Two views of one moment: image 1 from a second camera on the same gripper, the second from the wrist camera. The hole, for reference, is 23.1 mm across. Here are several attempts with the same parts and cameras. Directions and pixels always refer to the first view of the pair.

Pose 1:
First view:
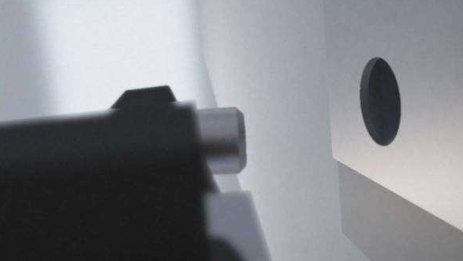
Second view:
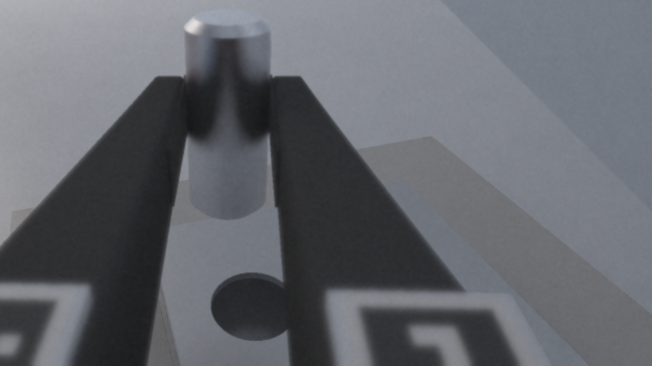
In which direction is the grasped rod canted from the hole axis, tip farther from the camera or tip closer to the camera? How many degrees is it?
closer, 4°
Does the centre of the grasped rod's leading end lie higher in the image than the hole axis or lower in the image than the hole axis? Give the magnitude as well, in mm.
lower, 6 mm
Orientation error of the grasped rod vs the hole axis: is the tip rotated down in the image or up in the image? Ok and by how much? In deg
down, 3°
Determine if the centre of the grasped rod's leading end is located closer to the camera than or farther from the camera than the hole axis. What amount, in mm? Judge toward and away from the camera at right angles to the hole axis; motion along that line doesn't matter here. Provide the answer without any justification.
farther, 2 mm

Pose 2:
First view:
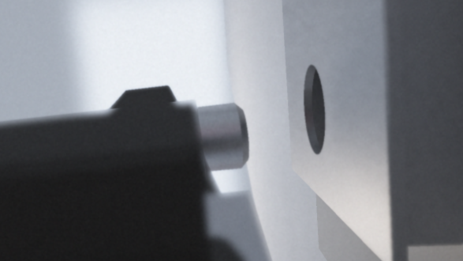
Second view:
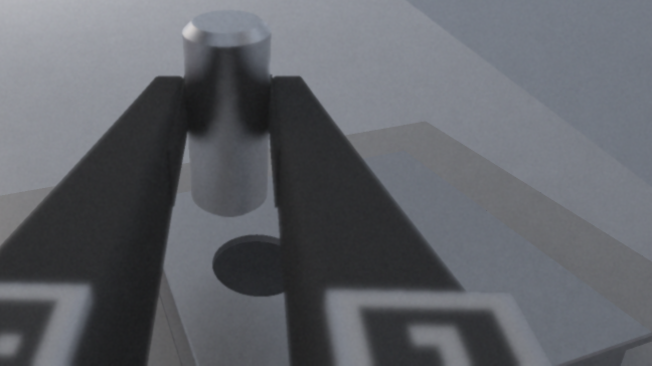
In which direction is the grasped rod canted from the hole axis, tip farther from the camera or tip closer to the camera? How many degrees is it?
farther, 4°
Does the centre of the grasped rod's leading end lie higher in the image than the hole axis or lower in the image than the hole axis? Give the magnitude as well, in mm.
lower, 5 mm
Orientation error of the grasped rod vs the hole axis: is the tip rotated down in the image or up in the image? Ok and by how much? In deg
up, 2°
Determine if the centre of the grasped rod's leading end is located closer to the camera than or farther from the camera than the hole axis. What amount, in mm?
farther, 6 mm

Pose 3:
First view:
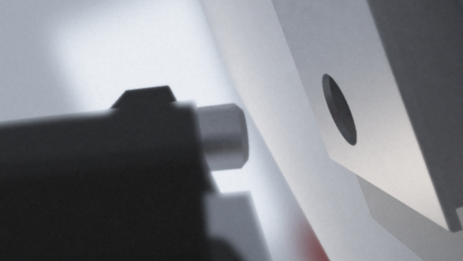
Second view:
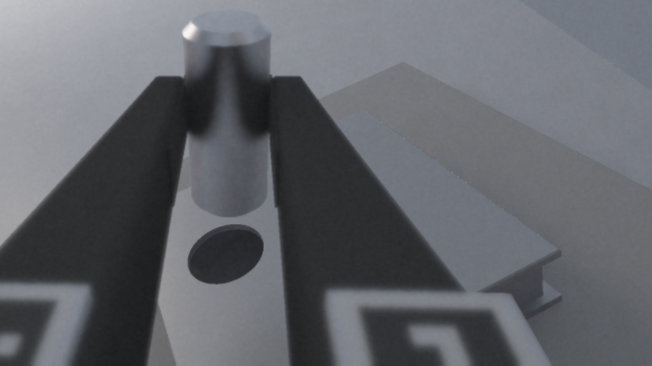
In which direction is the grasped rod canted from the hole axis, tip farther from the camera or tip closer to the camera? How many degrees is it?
farther, 6°
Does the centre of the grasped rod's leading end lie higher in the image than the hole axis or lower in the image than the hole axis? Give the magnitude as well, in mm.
higher, 2 mm
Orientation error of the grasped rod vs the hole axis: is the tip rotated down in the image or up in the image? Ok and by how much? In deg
down, 14°
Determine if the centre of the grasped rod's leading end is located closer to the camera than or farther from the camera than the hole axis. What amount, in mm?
closer, 16 mm

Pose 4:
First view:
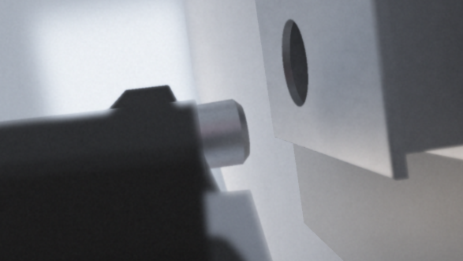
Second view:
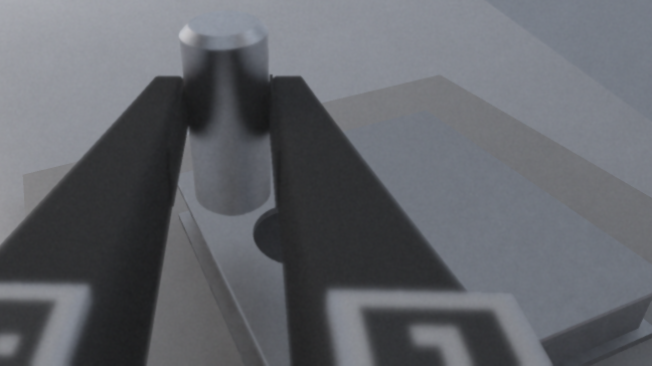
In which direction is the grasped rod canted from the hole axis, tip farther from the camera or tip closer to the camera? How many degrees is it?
0°
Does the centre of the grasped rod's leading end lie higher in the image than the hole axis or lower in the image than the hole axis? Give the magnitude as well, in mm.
lower, 16 mm
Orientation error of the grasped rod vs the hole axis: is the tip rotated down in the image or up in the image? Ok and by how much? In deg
0°
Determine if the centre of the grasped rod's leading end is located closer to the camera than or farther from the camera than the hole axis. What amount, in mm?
farther, 4 mm

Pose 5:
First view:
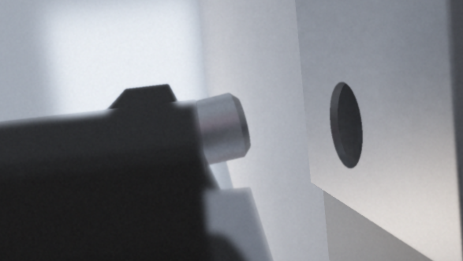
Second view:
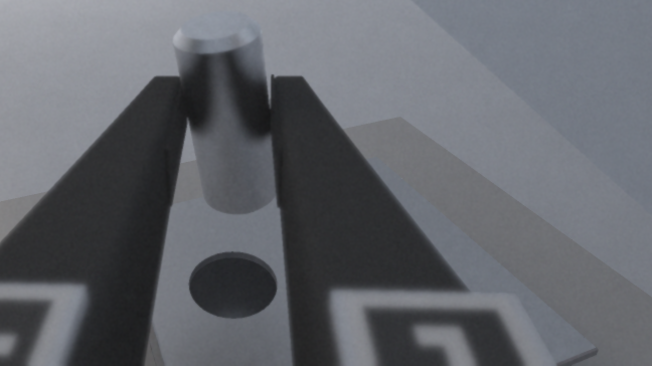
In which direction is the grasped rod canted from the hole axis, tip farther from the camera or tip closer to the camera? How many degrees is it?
0°
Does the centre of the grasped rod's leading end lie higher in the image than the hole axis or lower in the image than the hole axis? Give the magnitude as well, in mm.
higher, 3 mm
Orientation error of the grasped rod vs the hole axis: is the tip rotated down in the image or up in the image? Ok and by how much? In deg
up, 8°
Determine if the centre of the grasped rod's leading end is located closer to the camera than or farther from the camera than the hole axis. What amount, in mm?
farther, 2 mm

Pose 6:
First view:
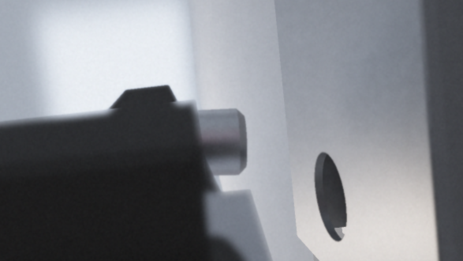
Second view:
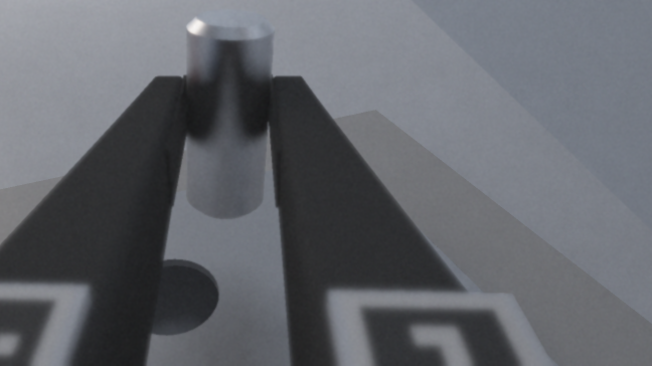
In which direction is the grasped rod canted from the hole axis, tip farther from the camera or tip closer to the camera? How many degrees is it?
closer, 3°
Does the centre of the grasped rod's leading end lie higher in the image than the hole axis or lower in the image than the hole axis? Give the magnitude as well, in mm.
higher, 17 mm
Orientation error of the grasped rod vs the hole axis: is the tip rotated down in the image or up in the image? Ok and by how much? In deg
down, 5°
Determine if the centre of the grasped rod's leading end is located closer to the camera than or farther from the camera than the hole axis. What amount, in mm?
farther, 3 mm
